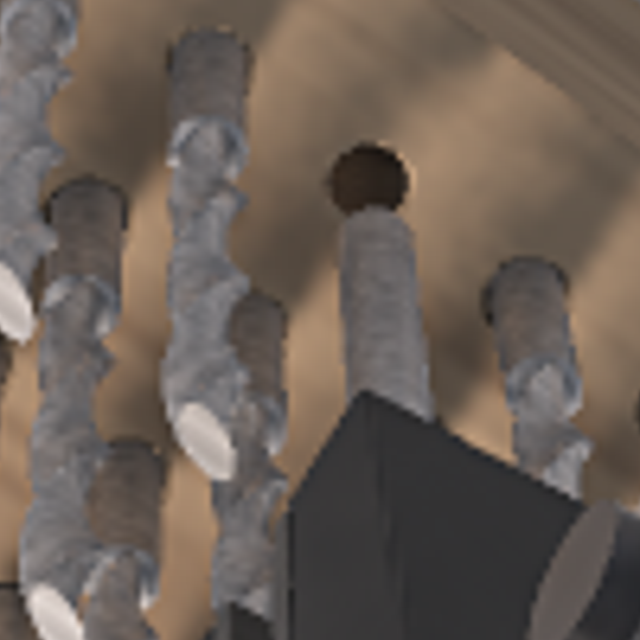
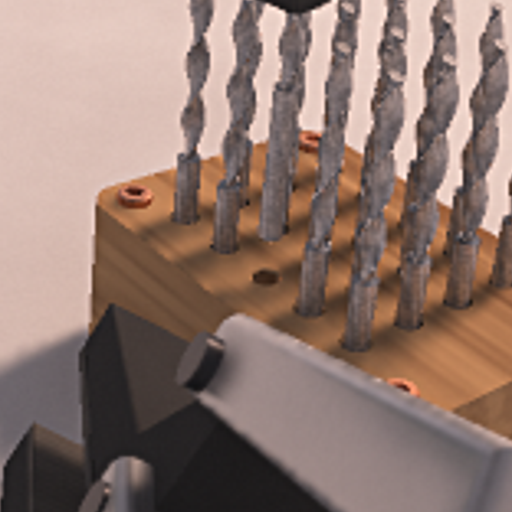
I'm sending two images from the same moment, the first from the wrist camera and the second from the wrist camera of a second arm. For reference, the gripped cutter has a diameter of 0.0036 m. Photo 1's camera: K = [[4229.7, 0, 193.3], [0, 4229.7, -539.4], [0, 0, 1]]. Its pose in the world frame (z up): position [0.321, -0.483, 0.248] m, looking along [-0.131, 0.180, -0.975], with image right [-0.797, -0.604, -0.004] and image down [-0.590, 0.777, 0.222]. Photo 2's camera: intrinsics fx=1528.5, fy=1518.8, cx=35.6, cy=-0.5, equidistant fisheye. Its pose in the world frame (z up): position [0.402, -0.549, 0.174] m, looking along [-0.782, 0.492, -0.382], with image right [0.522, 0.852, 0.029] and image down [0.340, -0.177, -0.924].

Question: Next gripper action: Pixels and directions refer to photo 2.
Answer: It's lined up and straight, so guide it straight in.
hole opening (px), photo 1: (368, 185)
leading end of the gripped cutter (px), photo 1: (374, 241)
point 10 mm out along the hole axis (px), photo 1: (376, 271)
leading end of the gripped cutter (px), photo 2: (270, 236)
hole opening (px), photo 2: (265, 276)
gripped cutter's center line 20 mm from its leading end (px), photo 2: (284, 108)
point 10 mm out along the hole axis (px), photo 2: (272, 215)
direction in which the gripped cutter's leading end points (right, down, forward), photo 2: [-0.03, 0.92, 0.38]
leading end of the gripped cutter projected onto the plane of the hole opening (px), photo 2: (265, 276)
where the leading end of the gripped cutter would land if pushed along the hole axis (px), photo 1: (369, 185)
